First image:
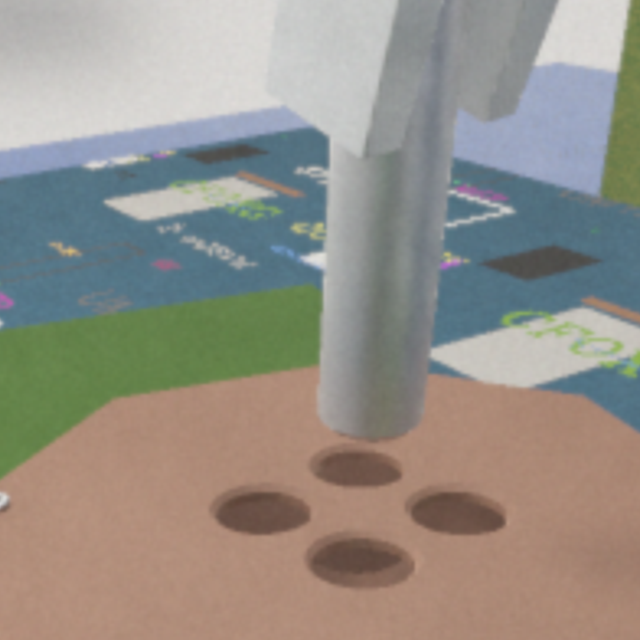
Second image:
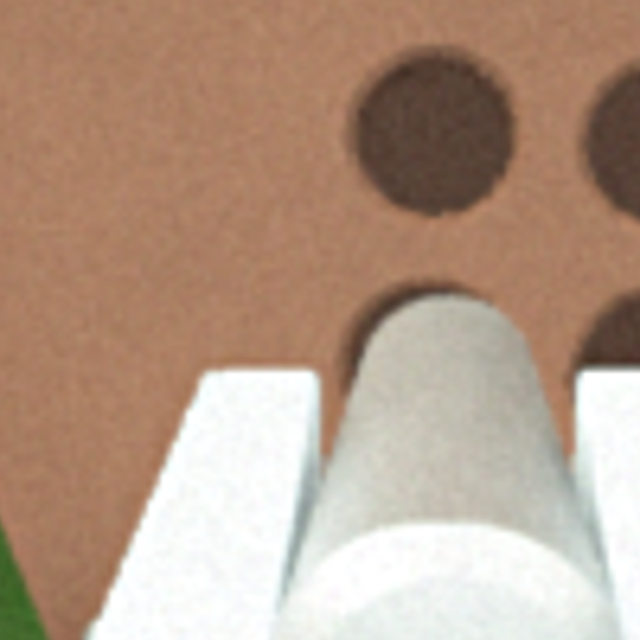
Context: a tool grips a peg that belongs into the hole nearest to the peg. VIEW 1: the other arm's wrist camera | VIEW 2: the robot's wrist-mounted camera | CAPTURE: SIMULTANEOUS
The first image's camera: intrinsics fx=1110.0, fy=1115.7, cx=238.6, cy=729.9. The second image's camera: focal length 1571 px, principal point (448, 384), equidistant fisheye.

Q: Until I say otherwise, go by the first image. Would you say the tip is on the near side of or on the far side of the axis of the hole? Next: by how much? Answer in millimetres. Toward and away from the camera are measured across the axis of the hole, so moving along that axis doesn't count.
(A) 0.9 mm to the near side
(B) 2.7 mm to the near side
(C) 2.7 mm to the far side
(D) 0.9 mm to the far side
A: C
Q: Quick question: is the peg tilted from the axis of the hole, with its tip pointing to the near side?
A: No
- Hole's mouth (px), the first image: (363, 557)
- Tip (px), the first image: (369, 422)
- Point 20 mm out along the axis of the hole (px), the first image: (366, 463)
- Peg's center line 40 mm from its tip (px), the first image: (387, 190)
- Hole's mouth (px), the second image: (427, 368)
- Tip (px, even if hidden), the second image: (447, 380)
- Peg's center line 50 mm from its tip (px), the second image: (447, 493)
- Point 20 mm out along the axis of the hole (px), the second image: (428, 387)
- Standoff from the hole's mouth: 26.9 mm
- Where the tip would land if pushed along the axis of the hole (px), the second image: (444, 355)
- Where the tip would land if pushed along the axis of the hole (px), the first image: (364, 551)
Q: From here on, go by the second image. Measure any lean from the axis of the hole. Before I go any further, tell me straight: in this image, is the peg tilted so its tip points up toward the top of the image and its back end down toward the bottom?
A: Yes
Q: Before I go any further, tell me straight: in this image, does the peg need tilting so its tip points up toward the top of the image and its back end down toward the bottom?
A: No
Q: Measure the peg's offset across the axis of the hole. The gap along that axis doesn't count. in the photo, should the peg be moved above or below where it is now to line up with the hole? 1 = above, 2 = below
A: 2
